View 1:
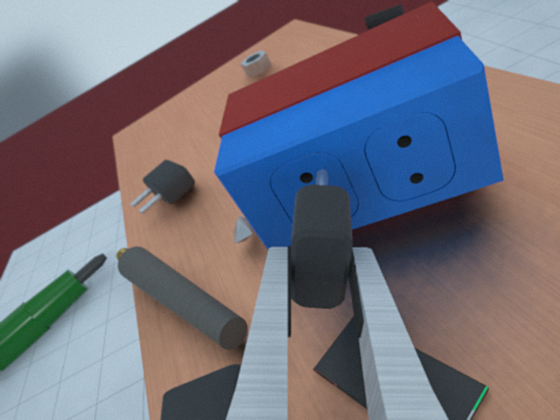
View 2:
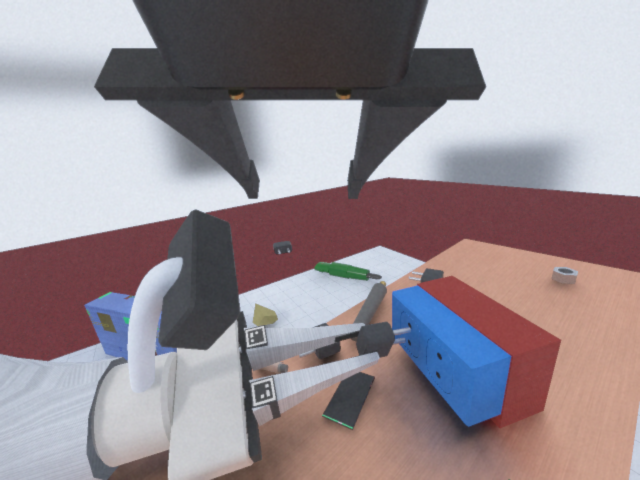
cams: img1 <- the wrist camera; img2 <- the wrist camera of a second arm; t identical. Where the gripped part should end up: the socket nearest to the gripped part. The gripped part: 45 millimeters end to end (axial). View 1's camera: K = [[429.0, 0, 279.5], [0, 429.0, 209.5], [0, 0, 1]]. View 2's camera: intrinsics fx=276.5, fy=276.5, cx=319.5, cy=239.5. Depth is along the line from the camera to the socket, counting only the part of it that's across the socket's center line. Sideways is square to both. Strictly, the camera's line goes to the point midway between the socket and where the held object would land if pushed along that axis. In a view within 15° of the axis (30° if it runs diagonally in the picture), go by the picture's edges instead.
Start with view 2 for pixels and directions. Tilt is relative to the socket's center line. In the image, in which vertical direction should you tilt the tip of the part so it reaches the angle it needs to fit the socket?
Up

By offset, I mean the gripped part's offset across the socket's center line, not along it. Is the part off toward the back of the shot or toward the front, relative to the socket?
Toward the front

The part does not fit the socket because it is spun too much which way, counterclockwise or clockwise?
clockwise
